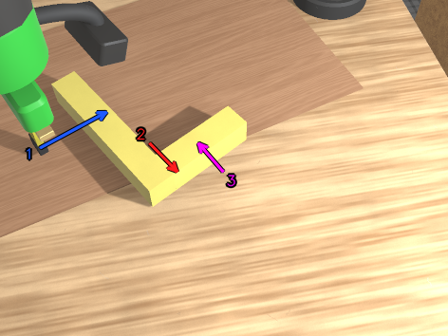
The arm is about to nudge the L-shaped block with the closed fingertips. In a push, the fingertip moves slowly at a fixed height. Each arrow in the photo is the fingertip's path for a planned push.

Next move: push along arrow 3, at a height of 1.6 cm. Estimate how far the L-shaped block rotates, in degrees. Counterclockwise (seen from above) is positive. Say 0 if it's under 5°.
8
